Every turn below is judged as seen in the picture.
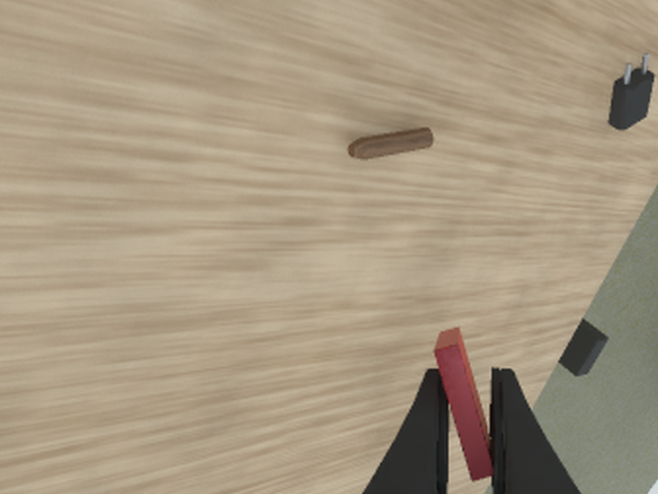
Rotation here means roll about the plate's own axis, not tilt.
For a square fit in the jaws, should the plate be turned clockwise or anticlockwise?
Clockwise
